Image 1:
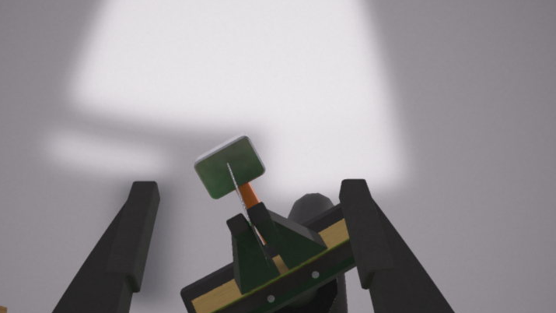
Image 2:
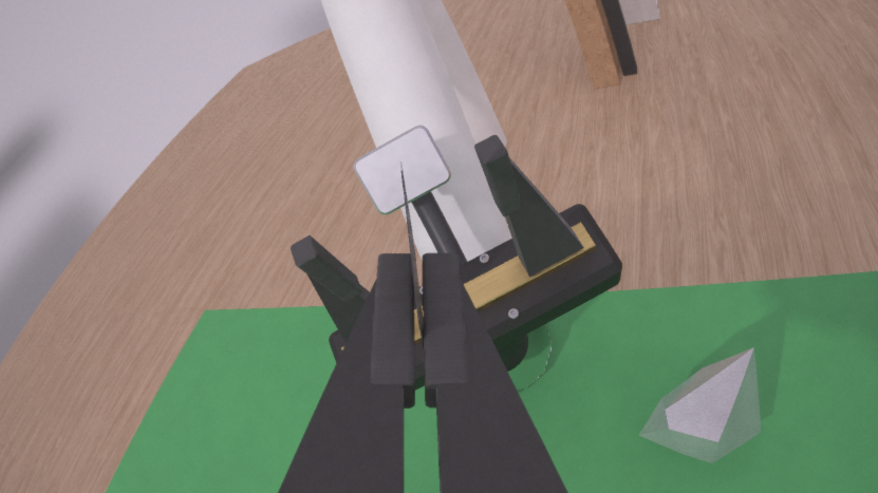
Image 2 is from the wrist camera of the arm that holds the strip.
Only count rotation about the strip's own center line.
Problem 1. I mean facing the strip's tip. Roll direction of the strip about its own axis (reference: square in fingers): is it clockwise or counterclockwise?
Clockwise
